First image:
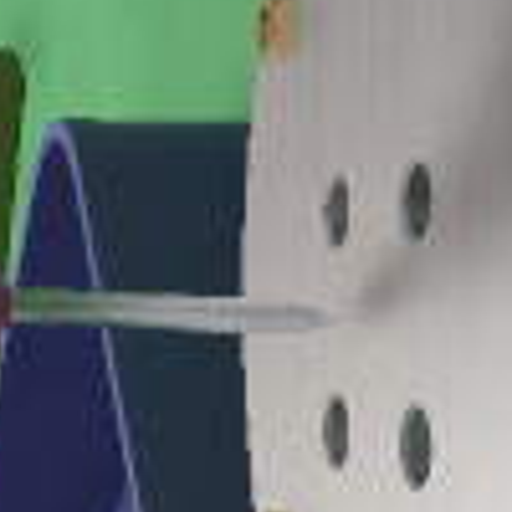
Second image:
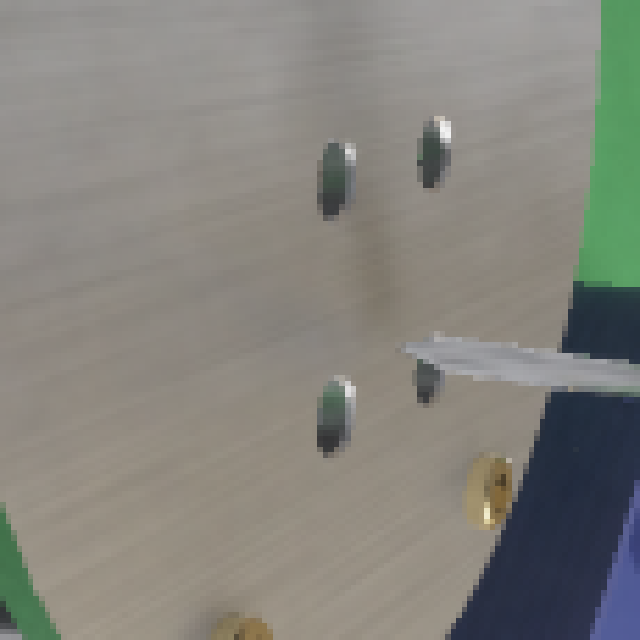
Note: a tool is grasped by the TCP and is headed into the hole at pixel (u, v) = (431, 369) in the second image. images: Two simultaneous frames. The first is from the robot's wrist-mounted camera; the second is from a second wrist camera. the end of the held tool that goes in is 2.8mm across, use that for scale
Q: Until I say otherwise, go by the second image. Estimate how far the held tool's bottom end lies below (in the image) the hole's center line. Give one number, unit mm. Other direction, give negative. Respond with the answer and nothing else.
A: -1.5
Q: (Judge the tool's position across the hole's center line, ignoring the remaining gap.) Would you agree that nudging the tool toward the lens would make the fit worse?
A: Yes
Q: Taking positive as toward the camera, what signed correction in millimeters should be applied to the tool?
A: -9.6 mm
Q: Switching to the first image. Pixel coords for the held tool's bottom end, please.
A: (337, 319)
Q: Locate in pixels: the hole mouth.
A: (335, 431)
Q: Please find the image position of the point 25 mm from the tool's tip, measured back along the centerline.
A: (16, 305)
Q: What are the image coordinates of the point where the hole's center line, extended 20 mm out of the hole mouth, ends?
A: (84, 425)
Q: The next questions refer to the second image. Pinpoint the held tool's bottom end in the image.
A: (399, 346)
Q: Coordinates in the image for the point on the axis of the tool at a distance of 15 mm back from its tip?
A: (587, 374)
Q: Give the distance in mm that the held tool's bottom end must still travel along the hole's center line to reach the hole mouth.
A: 1.1 mm
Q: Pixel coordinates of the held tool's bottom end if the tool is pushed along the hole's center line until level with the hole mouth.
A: (386, 345)
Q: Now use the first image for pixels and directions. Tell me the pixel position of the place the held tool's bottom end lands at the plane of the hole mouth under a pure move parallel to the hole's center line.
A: (351, 319)
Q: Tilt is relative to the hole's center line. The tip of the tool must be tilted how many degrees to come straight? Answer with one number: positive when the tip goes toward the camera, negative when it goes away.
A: -2°
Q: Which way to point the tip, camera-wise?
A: Away from the camera.
